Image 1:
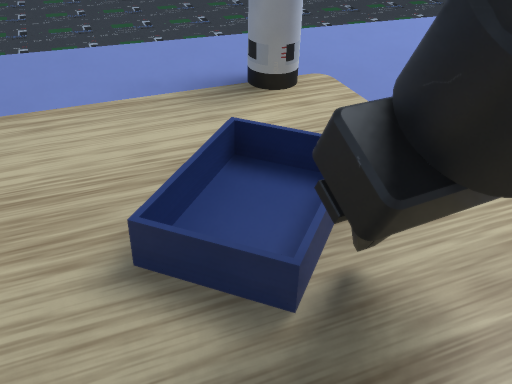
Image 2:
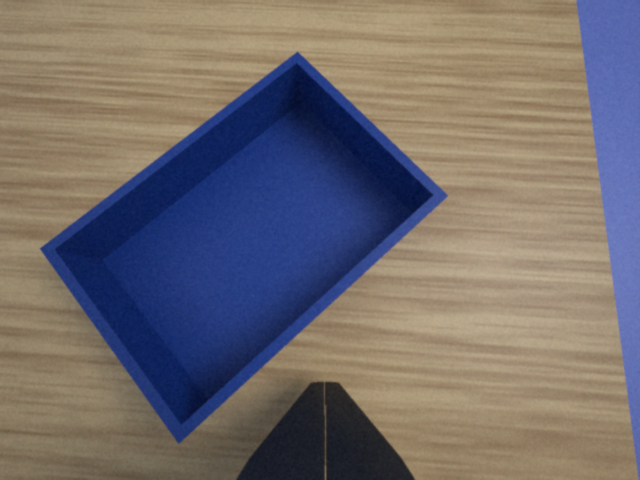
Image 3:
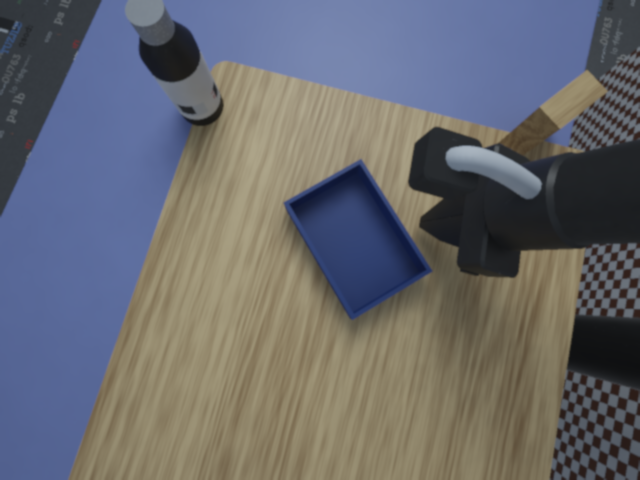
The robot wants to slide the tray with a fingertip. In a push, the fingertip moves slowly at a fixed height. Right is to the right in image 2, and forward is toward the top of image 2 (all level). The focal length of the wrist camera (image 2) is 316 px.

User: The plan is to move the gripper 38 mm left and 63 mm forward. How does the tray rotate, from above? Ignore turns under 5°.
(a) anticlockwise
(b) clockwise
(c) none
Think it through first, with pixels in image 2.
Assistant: The push goes from (324, 385) to (235, 227).
In image 2, it goes mostly up.
The center of mass is at (256, 233).
The push's line passes left of the center of mass.
Pushing up, left of the center of mass, turns it clockwise.
Answer: b

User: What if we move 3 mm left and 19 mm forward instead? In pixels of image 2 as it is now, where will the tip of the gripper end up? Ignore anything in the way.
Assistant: (317, 334)

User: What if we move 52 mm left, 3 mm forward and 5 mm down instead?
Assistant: (195, 374)

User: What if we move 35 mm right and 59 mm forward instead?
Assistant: (408, 235)

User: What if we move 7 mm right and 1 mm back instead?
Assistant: (344, 387)

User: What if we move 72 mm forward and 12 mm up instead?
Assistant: (324, 196)
